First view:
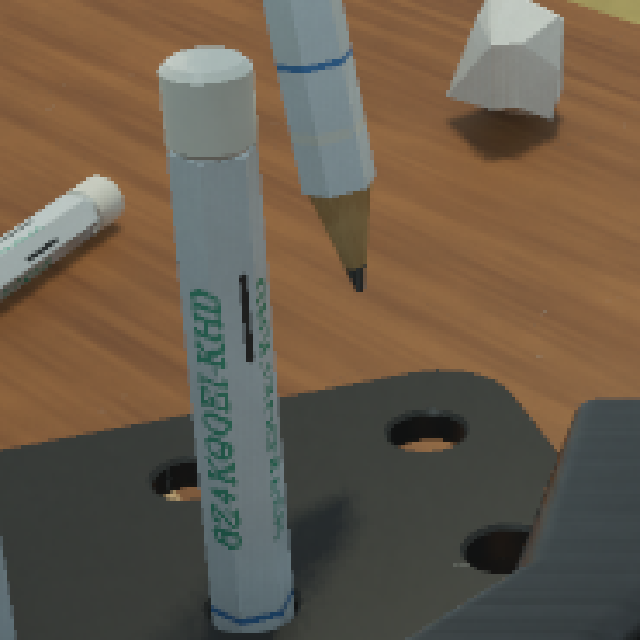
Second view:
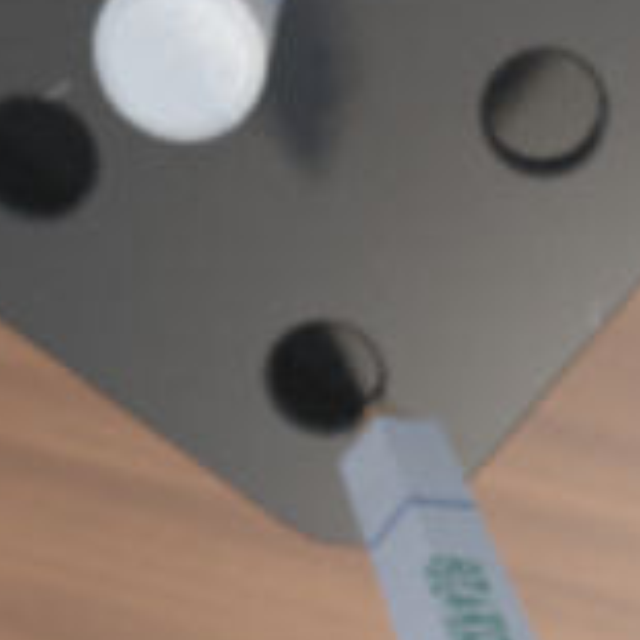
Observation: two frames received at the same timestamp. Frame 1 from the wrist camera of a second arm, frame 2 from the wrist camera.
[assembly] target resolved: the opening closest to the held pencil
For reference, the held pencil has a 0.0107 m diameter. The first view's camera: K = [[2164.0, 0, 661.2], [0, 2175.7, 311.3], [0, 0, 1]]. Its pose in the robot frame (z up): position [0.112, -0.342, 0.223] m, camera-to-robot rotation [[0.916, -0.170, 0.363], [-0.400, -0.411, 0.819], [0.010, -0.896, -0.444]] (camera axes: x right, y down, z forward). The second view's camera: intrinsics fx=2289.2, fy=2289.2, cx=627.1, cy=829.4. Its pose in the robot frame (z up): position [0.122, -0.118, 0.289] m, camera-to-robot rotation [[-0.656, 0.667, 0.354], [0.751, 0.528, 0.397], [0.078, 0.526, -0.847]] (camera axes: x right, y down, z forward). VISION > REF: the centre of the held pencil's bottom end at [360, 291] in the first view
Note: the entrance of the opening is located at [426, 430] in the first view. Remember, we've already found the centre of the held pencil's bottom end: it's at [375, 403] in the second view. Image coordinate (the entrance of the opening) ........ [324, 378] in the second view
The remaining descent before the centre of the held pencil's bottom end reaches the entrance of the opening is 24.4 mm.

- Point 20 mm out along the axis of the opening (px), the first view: [421, 308]
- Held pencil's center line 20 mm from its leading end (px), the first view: [333, 157]
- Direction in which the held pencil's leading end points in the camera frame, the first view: [0.13, 0.91, 0.38]
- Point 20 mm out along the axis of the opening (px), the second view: [317, 454]
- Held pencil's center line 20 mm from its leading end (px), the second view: [407, 487]
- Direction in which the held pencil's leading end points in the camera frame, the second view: [-0.23, -0.51, 0.83]
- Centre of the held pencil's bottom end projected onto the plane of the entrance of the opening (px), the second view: [378, 314]
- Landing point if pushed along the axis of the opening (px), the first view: [368, 441]
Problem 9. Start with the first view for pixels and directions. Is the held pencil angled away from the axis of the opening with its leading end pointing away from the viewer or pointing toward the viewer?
Toward
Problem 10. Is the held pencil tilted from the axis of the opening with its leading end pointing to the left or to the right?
Right
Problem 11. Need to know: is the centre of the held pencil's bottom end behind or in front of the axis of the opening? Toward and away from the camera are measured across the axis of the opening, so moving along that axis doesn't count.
In front
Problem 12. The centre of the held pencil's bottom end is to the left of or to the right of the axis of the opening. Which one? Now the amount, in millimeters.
8.6 mm left
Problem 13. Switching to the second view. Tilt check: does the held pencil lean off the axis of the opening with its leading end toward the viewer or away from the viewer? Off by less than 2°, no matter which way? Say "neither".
neither
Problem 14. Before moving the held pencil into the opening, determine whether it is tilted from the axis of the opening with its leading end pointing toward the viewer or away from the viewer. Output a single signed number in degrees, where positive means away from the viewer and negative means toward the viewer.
1
